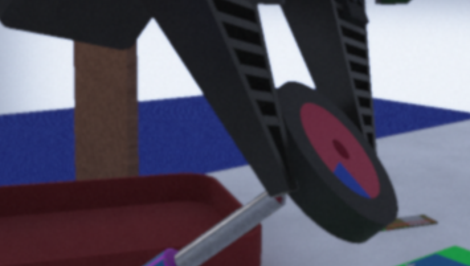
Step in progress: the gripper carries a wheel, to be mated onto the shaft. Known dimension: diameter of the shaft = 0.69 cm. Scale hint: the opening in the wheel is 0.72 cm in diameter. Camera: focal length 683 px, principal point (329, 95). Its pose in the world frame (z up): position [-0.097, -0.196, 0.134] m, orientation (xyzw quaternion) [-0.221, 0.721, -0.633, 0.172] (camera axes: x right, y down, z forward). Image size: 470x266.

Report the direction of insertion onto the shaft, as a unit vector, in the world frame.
[0.72, 0.29, -0.63]

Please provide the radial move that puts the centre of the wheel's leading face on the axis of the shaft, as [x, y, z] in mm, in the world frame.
[0.3, -0.7, 0.0]

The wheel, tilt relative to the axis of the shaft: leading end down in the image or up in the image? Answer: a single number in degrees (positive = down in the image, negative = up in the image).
3

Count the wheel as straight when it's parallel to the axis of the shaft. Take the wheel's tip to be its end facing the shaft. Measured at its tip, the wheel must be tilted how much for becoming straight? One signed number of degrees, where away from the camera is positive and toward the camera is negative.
-4°

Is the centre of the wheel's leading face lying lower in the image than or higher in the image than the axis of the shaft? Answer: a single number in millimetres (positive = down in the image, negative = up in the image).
0.1

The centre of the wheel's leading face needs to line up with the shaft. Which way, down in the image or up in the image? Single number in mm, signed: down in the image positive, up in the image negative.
-0.1

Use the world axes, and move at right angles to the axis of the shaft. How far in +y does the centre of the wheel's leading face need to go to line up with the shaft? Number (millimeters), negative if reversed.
-0.7

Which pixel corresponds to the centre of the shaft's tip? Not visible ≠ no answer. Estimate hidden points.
(282, 192)

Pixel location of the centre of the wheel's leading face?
(314, 170)

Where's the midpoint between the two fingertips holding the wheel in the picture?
(331, 188)

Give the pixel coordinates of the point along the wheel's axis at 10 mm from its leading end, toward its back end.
(340, 150)

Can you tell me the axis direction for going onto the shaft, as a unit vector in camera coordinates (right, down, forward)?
[-0.79, 0.57, 0.23]

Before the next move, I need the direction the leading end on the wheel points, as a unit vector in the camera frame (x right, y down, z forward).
[-0.73, 0.61, 0.30]

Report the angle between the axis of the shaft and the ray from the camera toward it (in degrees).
69°

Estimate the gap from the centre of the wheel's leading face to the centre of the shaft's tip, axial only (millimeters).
12.2 mm

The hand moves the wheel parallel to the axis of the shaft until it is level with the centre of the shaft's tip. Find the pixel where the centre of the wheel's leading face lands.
(281, 193)

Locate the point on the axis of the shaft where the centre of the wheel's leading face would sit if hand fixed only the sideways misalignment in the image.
(314, 169)
